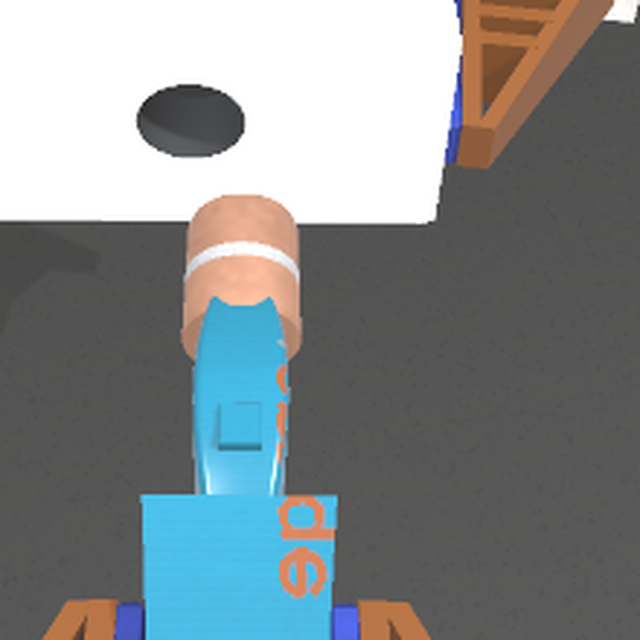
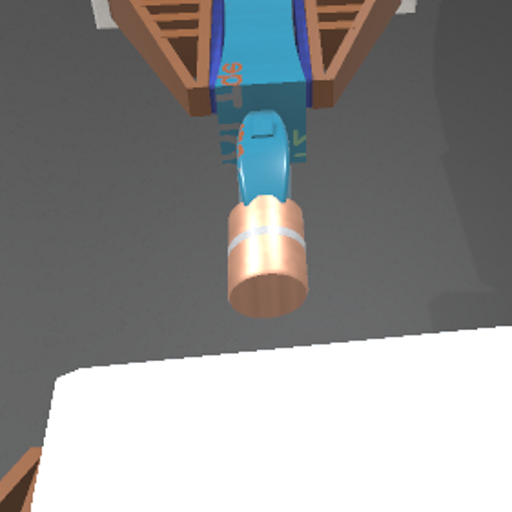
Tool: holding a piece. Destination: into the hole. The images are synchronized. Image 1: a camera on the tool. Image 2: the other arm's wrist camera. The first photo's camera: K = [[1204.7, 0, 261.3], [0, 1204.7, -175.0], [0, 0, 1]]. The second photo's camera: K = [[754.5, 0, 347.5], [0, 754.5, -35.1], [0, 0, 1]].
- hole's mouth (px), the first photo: (191, 122)
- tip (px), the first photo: (242, 226)
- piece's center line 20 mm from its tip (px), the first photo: (240, 454)
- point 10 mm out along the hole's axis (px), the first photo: (185, 210)
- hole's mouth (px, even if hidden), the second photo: (319, 383)
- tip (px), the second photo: (268, 296)
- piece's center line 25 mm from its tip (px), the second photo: (263, 137)
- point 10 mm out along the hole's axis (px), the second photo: (311, 296)
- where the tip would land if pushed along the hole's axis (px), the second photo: (271, 392)
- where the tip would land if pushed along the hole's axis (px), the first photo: (244, 128)

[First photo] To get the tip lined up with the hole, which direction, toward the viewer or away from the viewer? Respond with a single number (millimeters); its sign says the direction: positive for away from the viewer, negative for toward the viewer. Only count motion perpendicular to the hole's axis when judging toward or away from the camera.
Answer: -0.7

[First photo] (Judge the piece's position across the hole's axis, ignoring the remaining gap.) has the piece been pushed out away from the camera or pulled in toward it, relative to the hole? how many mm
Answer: pushed out away from the camera, 0.7 mm

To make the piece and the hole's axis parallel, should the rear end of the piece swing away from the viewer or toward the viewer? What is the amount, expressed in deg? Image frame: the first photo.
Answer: 0°

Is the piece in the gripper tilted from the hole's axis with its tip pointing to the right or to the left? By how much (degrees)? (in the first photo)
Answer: 0°
